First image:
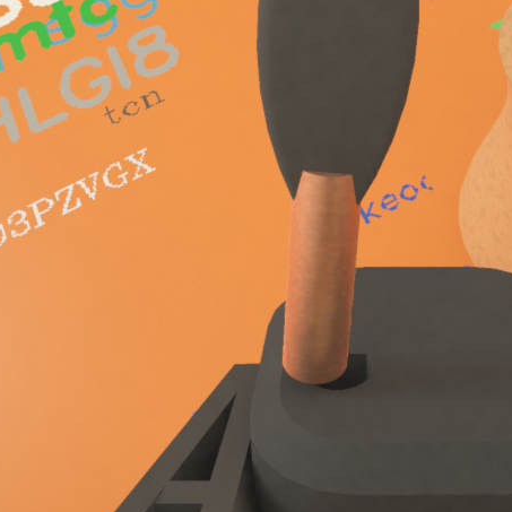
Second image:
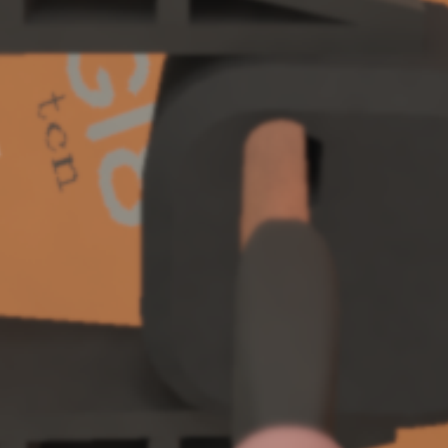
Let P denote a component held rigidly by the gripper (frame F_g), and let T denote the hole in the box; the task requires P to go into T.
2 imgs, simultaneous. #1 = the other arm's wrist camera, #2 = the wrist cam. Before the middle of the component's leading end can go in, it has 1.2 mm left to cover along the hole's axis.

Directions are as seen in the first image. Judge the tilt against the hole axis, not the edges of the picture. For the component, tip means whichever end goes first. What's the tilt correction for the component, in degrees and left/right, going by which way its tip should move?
5° right
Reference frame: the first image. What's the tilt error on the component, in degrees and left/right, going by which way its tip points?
5° left
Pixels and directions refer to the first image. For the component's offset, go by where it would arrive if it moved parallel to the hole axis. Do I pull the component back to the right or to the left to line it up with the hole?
right
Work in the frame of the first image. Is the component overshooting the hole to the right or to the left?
left
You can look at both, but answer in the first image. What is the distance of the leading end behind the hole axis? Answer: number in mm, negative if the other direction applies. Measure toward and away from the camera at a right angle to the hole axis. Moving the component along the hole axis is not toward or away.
-1.0
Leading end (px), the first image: [314, 364]
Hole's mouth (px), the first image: [338, 367]
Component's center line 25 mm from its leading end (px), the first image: [337, 45]
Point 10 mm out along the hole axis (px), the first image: [335, 254]
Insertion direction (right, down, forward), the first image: [0.00, 0.92, 0.39]
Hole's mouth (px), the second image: [297, 172]
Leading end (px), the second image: [280, 153]
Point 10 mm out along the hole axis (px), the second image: [299, 227]
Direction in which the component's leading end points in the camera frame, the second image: [0.01, -0.41, 0.91]
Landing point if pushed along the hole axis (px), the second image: [280, 147]
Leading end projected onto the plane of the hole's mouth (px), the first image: [315, 376]
